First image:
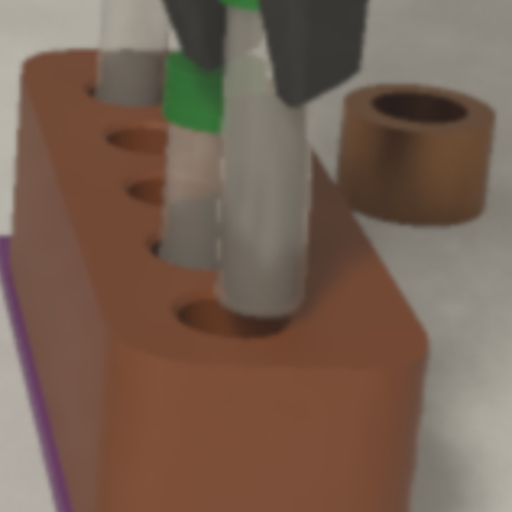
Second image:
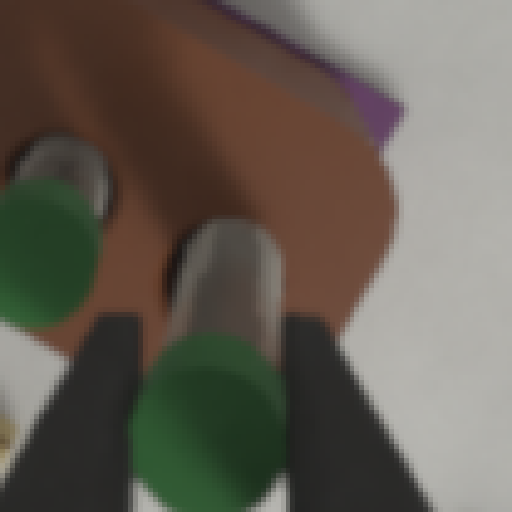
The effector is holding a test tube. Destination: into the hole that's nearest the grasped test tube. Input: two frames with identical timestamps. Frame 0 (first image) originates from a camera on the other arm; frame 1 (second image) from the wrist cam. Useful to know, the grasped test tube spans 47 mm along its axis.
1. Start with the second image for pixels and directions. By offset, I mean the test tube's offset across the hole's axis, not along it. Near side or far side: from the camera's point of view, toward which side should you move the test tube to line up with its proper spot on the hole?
Far side

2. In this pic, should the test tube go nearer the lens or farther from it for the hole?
Farther

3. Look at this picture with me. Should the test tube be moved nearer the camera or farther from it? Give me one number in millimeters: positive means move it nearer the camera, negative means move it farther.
-2.9 mm

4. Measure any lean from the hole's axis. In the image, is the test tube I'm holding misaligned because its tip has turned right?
Yes

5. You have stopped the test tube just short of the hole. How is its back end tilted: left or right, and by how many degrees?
Left, 3°

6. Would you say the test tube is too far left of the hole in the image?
No

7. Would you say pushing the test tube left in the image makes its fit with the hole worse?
No
